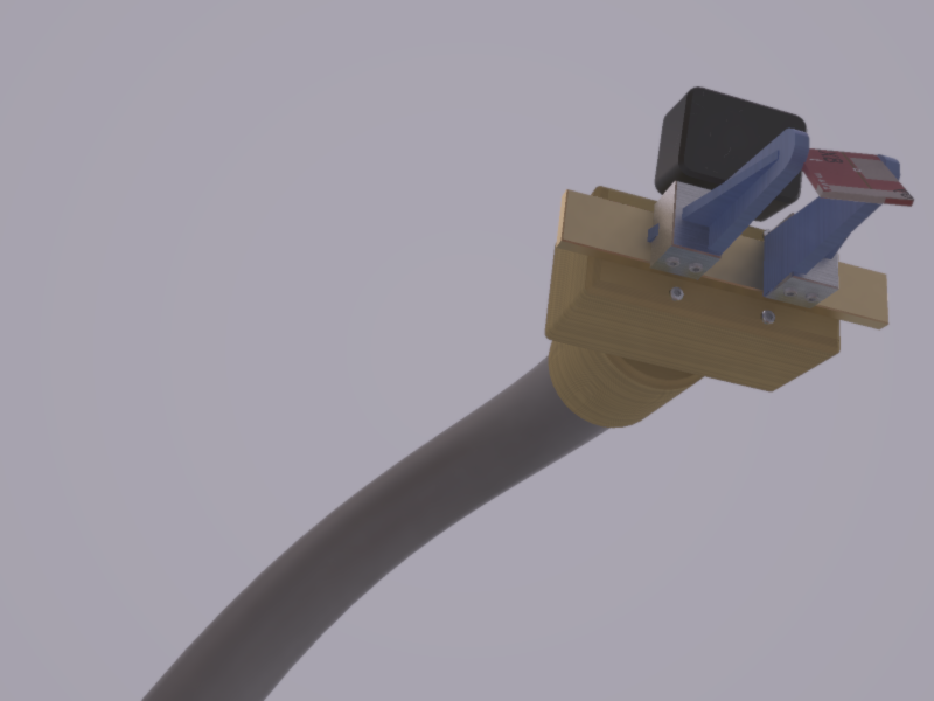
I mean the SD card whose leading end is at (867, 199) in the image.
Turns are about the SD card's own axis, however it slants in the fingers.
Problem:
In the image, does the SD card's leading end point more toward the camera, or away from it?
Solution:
Toward
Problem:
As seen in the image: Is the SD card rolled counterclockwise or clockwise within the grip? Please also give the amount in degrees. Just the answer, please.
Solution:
Counterclockwise, 11.4°
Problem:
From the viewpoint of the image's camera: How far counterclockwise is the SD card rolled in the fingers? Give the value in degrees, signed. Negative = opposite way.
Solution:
11.4
